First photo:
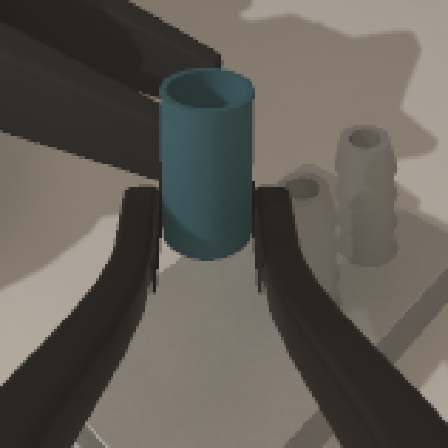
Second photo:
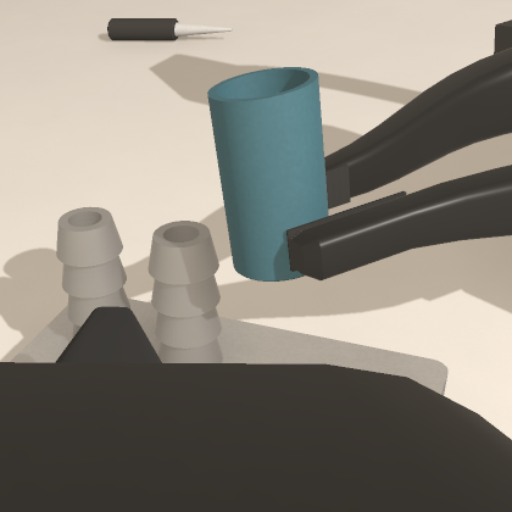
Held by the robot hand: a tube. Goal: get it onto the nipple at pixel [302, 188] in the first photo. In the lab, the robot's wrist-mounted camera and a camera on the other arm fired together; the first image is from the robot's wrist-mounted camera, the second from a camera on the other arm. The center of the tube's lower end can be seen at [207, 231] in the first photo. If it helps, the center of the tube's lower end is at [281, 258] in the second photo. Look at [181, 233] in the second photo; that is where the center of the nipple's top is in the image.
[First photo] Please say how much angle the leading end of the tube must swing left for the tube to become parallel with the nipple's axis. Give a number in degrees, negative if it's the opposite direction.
-6

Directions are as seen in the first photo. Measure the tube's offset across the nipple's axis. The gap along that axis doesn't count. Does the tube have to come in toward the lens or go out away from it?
out

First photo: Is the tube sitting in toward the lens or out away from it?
in

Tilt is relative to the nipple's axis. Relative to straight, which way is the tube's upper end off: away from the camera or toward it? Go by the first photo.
Its upper end is off away from the camera.

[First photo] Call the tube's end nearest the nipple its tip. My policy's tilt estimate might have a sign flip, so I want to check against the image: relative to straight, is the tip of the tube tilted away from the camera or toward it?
The tip is tilted toward the camera.
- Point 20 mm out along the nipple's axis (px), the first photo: [296, 103]
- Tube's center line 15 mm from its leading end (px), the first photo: [207, 161]
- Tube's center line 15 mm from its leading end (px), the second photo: [272, 175]
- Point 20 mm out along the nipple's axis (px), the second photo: [173, 130]
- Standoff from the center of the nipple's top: 1.1 mm
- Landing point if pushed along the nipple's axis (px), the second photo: [281, 264]
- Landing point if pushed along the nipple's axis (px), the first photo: [207, 236]

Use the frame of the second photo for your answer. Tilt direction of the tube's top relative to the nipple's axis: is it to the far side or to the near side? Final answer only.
Far side

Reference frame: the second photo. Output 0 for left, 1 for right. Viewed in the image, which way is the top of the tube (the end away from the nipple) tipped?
0
